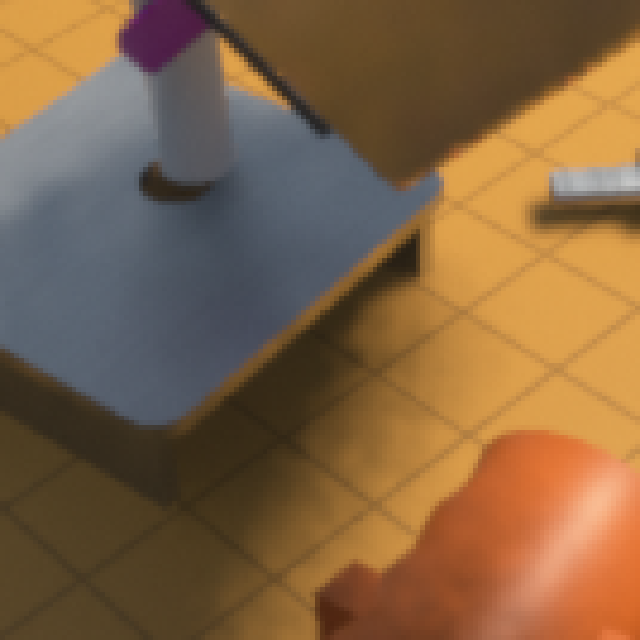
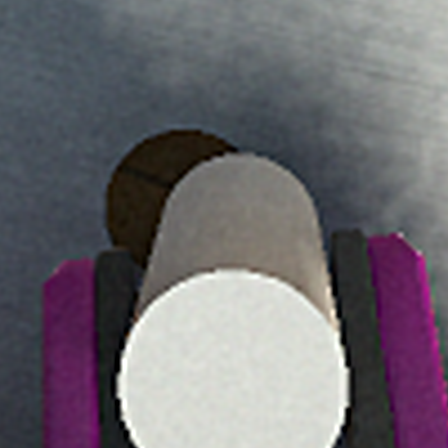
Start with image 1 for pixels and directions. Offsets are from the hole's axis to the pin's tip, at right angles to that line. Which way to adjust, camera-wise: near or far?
Near.
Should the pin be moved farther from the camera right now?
No
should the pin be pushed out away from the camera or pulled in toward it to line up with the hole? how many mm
pulled in toward the camera, 2.5 mm
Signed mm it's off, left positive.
-3.6 mm
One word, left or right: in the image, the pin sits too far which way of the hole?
right
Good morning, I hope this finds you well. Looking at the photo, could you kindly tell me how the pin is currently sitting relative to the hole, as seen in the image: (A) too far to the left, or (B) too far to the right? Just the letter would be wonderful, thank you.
B
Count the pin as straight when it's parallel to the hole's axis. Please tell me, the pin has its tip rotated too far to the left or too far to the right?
Too far to the right.
